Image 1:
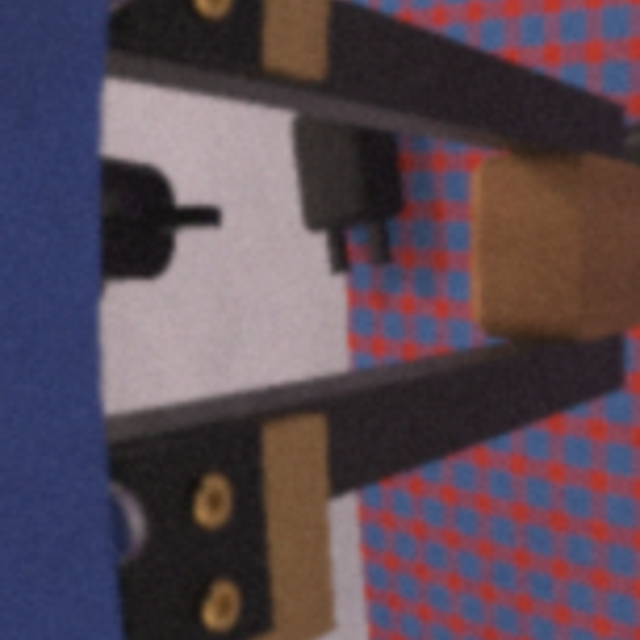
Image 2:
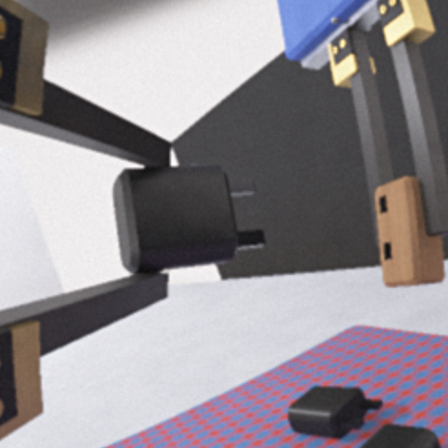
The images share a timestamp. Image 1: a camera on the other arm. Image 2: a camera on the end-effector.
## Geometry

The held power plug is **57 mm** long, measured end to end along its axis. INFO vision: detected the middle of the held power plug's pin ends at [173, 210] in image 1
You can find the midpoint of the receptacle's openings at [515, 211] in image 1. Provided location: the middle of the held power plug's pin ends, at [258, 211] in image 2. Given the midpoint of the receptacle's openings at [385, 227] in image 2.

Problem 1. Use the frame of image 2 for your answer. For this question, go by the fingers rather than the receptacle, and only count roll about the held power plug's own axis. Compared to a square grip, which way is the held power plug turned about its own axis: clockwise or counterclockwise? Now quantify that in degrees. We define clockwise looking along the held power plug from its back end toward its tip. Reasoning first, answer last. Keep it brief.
Across its tip, its midline runs from [251, 178] to [264, 245]
Square in the fingers, that would run from [255, 176] to [260, 246]
So it's rolled about 15° counterclockwise
Answer: Counterclockwise, 15°
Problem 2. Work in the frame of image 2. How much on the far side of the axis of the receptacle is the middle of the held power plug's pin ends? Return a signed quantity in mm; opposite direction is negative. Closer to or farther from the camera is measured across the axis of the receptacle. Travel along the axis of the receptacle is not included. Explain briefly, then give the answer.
Image 2: tip at [258, 211], receptacle at [385, 227]
Image 1: tip at [173, 210], receptacle at [515, 211]
Let g be the gap along the axis, d the offset away from image 2's camera, and s the offset downward in image 2
s ≈ -5.5 mm
In image 2 it looks 51.4 mm out along the axis: 0.77 g + 0.64 d + 0.01 s = 51.4
In image 1 it looks -1.1 mm across the axis (down is positive): -0.99 d - 0.16 s = -1.1
Solving: g = 65.2 mm, d = 2.0 mm
Answer: 2.0
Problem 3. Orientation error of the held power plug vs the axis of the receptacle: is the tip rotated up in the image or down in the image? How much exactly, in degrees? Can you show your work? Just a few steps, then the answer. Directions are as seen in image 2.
Tip at [258, 211]
50 mm back along its center line: [138, 220]
If it were straight, that would be at [136, 208]
The difference has a component of 11.9 px down in the image
At about 2.69 px/mm, that's 11.9 / 2.69 = 4.4 mm
Its back end leans asin(4.4 / 50) = 5° that way, so its tip points up in the image
Answer: Up, 5°
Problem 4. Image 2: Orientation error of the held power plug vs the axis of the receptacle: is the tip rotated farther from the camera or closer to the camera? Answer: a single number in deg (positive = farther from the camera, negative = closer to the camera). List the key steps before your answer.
If it were straight, the held power plug would be seen about 65° from end-on
It's seen about 61° from end-on
Its back end leans 65 - 61 = 4° closer to the camera, so its tip points farther from the camera
Answer: 4
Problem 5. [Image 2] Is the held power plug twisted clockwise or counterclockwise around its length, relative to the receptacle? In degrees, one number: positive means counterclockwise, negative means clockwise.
4
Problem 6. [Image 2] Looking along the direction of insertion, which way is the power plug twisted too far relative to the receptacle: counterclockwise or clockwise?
counterclockwise
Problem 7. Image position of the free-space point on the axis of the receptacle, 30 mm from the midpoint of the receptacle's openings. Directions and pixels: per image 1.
[353, 213]
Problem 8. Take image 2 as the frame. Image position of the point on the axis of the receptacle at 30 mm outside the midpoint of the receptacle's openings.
[332, 226]
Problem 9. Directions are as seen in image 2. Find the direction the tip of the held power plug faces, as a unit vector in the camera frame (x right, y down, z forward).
[0.91, -0.09, 0.40]
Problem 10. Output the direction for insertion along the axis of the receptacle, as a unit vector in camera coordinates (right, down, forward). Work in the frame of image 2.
[0.94, 0.00, 0.33]
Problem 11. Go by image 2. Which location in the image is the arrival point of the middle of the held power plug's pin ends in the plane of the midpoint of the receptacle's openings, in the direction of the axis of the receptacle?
[382, 215]
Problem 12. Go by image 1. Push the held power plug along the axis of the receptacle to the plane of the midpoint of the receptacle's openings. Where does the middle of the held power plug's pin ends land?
[502, 204]
